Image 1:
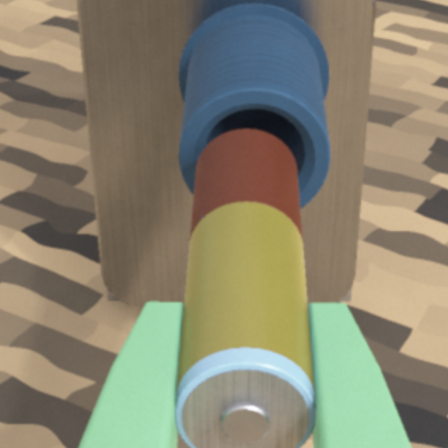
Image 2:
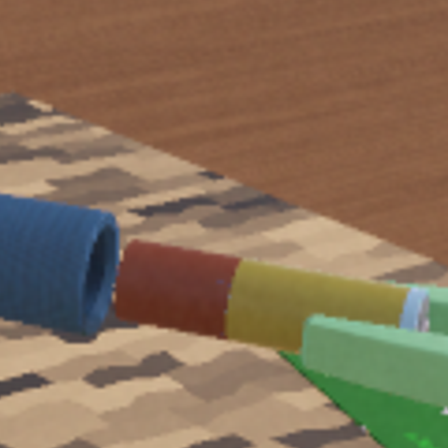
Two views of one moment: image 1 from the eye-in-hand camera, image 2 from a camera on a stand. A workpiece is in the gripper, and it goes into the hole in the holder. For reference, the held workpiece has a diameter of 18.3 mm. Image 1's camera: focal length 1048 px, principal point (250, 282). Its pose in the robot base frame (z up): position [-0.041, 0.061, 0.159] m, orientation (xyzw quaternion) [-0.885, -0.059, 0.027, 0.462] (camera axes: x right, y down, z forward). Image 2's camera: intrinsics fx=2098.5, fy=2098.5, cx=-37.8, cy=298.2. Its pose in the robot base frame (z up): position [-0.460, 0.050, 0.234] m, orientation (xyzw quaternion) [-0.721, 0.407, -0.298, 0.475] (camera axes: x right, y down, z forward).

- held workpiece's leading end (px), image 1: (246, 173)
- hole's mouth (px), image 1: (254, 159)
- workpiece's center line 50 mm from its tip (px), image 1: (245, 346)
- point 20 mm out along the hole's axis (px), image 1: (255, 215)
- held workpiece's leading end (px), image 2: (126, 279)
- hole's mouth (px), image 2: (100, 274)
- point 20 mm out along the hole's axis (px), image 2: (186, 290)
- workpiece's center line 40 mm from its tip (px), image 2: (303, 311)
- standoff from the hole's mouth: 6 mm
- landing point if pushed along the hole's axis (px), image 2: (98, 274)
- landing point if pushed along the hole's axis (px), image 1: (246, 156)
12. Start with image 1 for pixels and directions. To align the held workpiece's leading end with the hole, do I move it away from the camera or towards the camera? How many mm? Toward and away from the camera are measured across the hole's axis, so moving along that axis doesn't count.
0 mm
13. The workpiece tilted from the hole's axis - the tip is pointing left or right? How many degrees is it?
0°
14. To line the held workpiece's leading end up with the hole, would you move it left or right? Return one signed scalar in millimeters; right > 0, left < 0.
1
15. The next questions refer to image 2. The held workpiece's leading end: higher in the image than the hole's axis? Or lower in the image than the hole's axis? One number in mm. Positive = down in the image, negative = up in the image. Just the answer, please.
0
